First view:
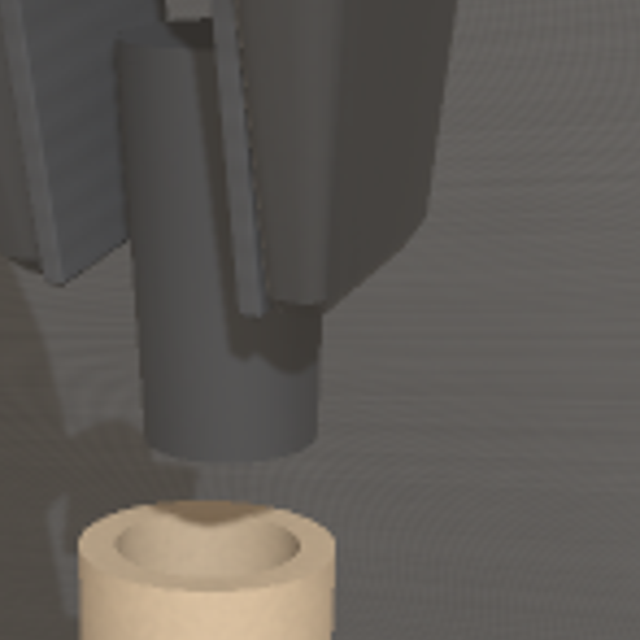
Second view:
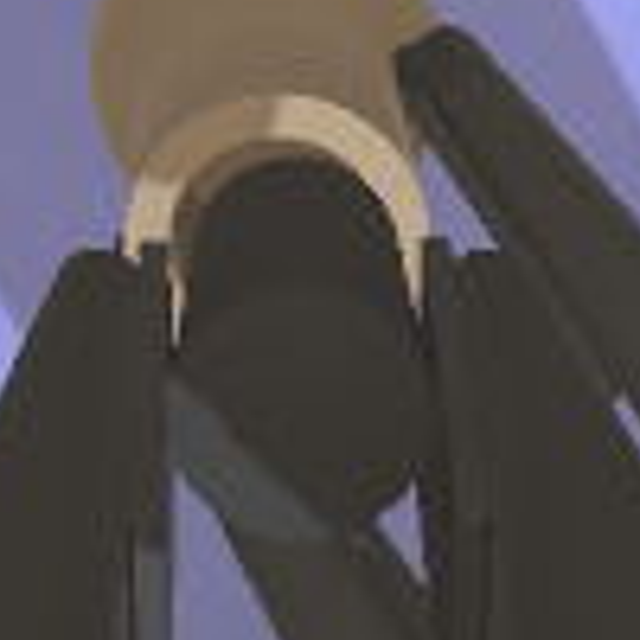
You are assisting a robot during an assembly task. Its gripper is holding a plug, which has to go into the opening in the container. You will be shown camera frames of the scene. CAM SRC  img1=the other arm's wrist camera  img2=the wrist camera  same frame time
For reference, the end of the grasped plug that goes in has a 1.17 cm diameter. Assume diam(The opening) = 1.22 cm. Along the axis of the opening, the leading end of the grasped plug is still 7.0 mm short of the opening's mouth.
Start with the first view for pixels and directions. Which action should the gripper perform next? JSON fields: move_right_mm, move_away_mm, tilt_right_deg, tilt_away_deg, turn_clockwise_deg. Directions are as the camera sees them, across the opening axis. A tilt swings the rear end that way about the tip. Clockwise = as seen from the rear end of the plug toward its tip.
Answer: {"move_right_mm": -1.5, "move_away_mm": -0.6, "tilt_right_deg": 2, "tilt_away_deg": 1, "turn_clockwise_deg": 0}
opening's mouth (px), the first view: (207, 543)
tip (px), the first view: (231, 434)
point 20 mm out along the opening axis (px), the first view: (210, 217)
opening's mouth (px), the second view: (277, 243)
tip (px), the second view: (296, 256)
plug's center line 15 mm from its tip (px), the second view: (298, 356)
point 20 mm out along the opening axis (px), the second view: (284, 358)
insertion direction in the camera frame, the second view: [-0.08, -0.38, 0.92]
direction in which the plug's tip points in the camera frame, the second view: [-0.06, -0.41, 0.91]
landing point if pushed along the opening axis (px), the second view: (293, 220)
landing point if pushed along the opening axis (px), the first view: (229, 540)
